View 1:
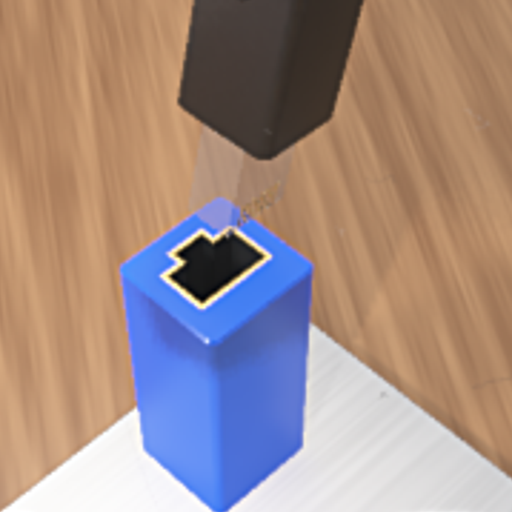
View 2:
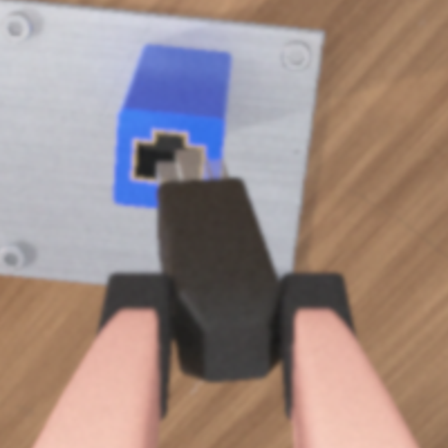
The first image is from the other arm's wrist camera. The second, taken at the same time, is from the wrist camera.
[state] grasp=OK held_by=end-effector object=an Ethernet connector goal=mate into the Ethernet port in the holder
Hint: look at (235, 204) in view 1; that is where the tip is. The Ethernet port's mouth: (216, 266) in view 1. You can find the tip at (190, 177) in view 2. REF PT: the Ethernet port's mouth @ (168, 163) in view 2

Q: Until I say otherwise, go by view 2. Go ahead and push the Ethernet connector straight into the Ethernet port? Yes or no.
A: No. Tilt the Ethernet connector's tail end 11 degrees left and 2 degrees toward the camera, pivoting on its tip. Roll it 5 degrees clockwise, as seen from its tail end. Shift the Ethernet connector 4.3 mm left and 1.3 mm away from the camera. Then guide it straight in.
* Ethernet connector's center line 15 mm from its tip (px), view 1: (255, 112)
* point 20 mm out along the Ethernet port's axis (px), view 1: (212, 157)
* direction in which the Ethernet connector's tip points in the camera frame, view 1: [-0.17, 0.63, 0.76]
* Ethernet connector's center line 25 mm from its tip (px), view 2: (208, 247)
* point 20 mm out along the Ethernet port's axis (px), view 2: (158, 206)
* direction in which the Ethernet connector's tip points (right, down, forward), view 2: [-0.14, -0.49, 0.86]
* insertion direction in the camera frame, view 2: [0.03, -0.42, 0.91]
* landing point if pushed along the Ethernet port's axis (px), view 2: (192, 161)
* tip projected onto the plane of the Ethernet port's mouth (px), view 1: (236, 245)
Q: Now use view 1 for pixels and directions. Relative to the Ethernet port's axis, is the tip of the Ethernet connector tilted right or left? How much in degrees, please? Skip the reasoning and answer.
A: left, 10 degrees
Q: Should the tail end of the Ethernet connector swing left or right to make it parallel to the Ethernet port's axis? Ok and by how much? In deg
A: left, 10 degrees
